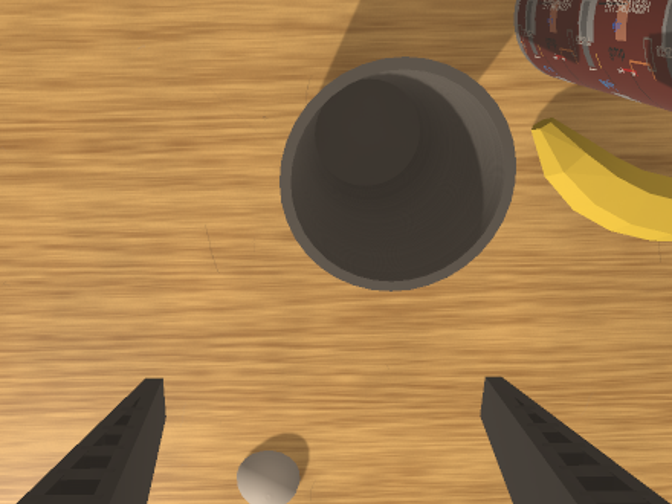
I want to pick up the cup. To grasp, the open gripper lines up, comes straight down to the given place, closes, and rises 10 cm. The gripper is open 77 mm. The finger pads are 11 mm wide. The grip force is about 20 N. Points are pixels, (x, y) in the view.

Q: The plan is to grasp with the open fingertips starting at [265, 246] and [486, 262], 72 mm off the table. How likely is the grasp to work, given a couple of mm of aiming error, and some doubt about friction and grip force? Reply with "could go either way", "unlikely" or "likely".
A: unlikely
